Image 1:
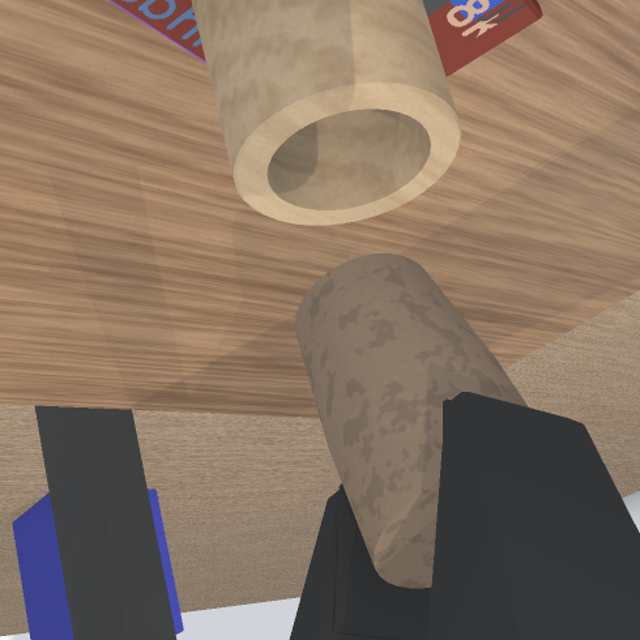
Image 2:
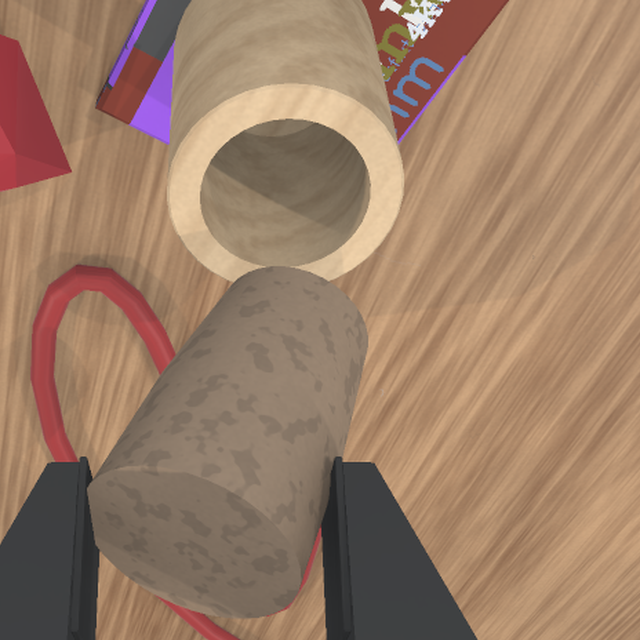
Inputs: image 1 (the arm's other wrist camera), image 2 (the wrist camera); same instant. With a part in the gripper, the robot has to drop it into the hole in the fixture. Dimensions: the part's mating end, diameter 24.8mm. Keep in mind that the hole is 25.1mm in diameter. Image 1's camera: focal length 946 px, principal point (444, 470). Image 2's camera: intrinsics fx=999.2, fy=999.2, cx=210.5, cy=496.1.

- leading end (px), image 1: (364, 311)
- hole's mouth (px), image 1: (350, 163)
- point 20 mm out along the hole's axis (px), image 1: (382, 282)
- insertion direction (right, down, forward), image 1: [-0.26, -0.94, 0.24]
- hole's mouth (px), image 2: (285, 198)
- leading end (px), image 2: (293, 329)
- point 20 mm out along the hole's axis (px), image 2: (292, 284)
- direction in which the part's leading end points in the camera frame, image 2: [0.35, -0.73, 0.58]
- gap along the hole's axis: 25 mm
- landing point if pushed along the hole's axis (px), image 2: (284, 221)
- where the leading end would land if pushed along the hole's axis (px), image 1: (325, 162)
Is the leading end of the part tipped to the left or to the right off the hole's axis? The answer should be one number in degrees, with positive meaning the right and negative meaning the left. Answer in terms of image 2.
21
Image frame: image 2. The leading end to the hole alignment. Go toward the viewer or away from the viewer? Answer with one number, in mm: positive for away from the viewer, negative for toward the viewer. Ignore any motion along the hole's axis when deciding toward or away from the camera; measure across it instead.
-4
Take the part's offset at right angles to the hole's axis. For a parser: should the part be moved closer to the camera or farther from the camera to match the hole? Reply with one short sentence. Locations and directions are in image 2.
It should be moved closer to the camera.
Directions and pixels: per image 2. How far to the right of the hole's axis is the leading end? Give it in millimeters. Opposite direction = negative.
0
